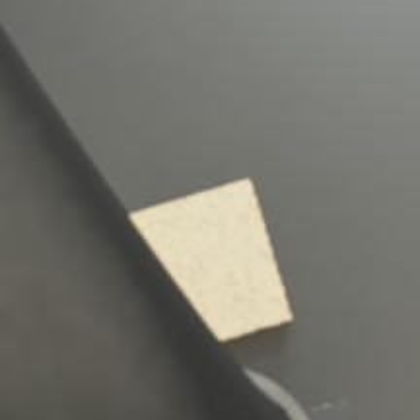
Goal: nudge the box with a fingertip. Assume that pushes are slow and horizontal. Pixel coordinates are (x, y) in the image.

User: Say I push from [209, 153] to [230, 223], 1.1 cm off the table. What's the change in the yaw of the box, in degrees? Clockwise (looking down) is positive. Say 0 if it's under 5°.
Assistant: 8
